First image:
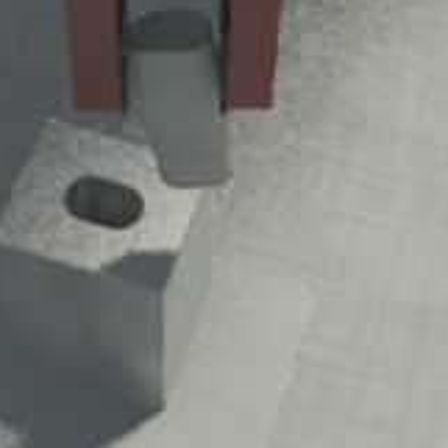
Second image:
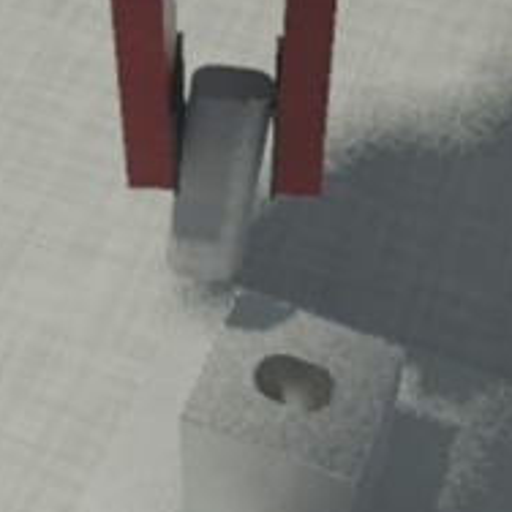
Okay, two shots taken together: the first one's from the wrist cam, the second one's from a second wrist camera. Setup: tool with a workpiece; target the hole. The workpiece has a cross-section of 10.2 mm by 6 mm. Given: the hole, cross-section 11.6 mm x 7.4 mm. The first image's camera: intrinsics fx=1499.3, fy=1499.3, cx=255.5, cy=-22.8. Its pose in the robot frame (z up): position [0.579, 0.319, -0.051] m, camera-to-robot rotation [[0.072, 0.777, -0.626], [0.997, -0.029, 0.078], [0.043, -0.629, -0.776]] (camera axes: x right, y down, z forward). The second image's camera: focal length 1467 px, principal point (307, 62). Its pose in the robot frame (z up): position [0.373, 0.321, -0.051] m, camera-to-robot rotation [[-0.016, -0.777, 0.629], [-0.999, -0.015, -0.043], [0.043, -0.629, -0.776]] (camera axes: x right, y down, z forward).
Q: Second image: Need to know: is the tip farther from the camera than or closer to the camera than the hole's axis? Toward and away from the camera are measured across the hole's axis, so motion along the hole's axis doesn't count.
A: Farther
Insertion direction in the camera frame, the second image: [-0.04, 0.63, 0.78]
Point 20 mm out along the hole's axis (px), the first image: (98, 125)

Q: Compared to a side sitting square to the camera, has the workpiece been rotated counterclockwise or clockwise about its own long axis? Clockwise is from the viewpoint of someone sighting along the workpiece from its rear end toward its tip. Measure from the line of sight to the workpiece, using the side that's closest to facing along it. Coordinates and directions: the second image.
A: Counterclockwise
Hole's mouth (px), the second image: (295, 381)
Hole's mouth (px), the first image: (103, 202)
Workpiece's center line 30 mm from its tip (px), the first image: (172, 52)
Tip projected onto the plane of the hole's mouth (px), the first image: (195, 243)
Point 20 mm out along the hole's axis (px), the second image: (300, 310)
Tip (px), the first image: (197, 169)
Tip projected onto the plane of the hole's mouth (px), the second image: (204, 334)
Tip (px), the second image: (203, 261)
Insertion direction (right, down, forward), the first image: [-0.04, 0.63, 0.78]

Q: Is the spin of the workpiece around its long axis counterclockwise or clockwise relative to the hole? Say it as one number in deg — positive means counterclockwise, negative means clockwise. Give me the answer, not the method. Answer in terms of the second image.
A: +20

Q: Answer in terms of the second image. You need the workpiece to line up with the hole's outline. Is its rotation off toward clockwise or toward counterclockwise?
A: It's off toward counterclockwise.

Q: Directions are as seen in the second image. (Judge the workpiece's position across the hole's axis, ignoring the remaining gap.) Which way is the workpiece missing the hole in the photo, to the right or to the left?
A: It's missing it to the left.

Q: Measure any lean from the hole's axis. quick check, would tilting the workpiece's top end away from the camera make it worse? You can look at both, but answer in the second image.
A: yes

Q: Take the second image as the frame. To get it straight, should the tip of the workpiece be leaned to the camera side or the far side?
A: Lean it 5° to the far side.

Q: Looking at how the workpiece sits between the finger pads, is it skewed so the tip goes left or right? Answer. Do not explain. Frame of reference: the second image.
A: Left
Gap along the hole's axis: 19.8 mm
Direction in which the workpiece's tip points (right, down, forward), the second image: [-0.15, 0.69, 0.71]
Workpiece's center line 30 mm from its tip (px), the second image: (229, 110)
